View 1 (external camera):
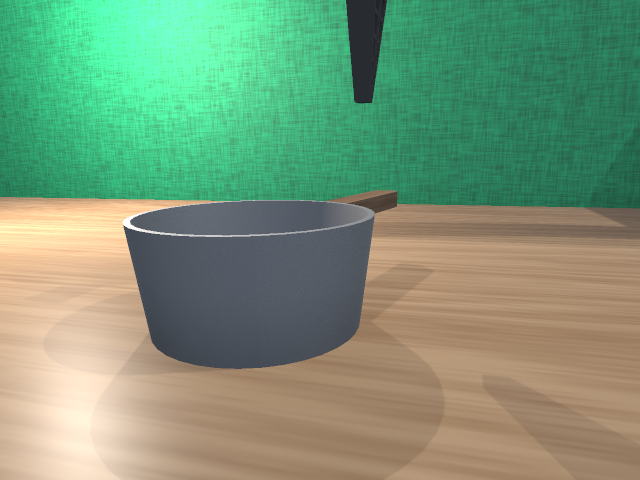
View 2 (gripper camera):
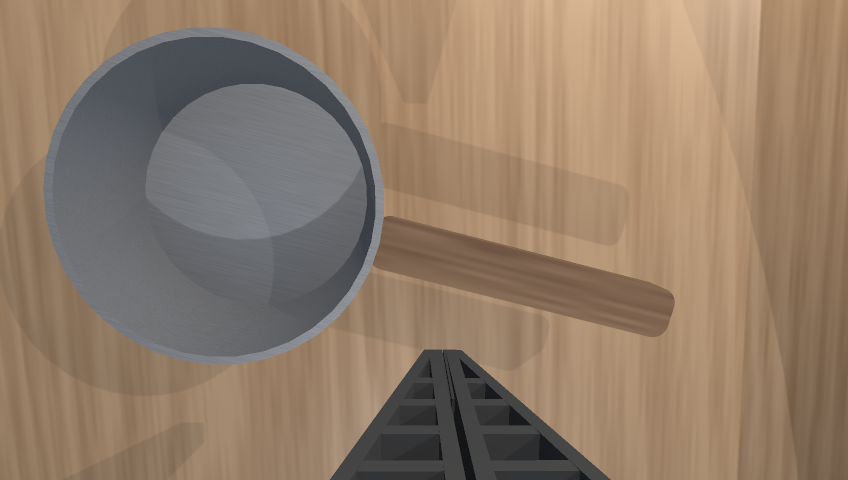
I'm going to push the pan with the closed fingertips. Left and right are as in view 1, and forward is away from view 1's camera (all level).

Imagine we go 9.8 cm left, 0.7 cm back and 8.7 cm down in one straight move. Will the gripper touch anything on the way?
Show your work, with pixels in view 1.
Path of the gripper's tip: (363, 102) to (226, 229)
Height above the table: 13.0 cm to 4.3 cm
After 10.0 cm, a finger hits the pan at (264, 200).
Answer: Yes.
